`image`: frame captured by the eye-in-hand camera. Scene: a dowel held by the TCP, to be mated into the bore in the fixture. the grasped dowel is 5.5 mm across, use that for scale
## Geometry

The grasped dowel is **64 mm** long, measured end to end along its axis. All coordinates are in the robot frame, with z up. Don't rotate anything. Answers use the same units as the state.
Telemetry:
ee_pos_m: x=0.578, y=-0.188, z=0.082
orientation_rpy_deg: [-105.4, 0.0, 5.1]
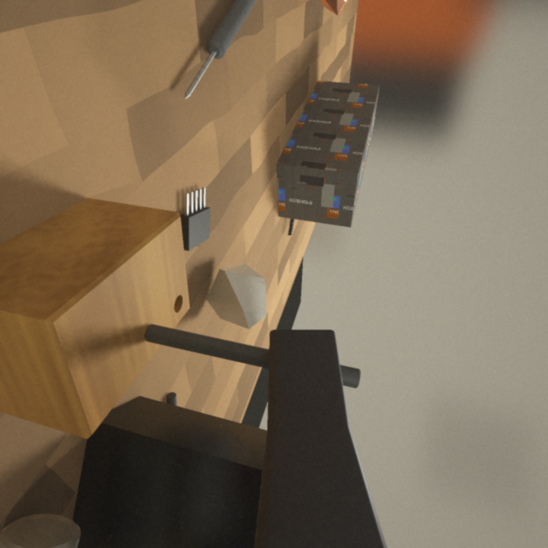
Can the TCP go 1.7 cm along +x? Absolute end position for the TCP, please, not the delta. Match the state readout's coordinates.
x=0.595, y=-0.188, z=0.082
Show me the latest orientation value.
[-105.4, 0.0, 5.1]
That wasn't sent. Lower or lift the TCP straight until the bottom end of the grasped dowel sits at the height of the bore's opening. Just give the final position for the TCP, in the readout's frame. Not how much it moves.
x=0.578, y=-0.188, z=0.082
